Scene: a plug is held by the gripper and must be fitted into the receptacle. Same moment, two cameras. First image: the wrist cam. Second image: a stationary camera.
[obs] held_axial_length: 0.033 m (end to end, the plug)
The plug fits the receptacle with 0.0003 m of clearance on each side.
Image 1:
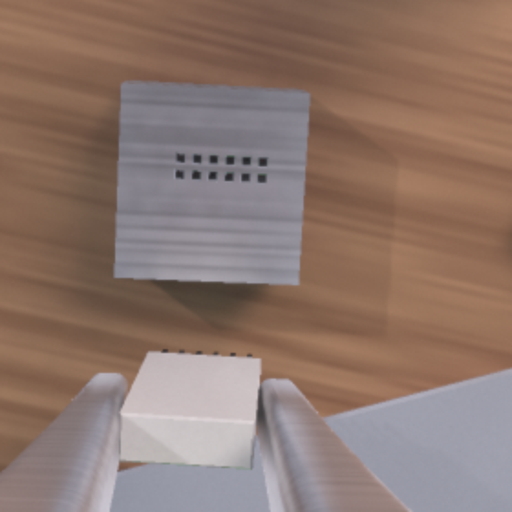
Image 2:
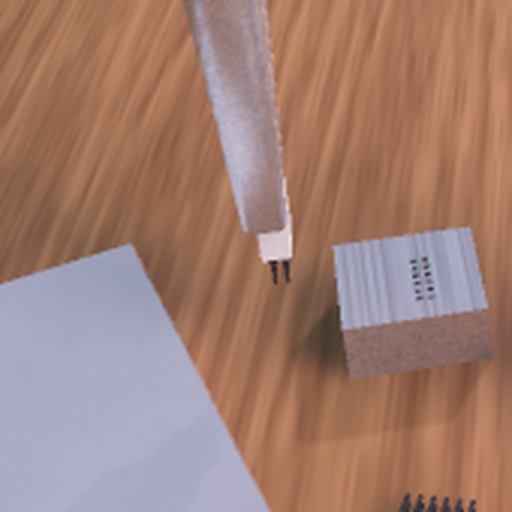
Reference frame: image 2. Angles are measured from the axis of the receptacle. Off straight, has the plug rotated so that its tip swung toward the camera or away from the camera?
Toward the camera
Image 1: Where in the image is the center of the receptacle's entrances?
(221, 168)
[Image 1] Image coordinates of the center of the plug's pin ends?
(207, 362)
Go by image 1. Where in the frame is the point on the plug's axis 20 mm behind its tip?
(195, 405)
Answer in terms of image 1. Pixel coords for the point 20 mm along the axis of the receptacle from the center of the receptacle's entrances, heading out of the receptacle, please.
(224, 185)
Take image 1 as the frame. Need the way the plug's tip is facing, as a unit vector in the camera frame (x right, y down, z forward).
[0.02, -0.14, 0.99]
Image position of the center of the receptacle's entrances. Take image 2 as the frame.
(422, 278)
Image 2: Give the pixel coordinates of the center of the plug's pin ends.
(281, 265)
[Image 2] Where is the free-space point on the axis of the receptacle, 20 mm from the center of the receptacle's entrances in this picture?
(413, 203)
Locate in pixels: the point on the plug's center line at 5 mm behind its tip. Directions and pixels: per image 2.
(277, 245)
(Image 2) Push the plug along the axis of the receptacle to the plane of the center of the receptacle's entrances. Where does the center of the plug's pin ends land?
(286, 295)
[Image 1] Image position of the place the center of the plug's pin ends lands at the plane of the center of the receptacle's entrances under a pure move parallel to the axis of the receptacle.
(206, 347)
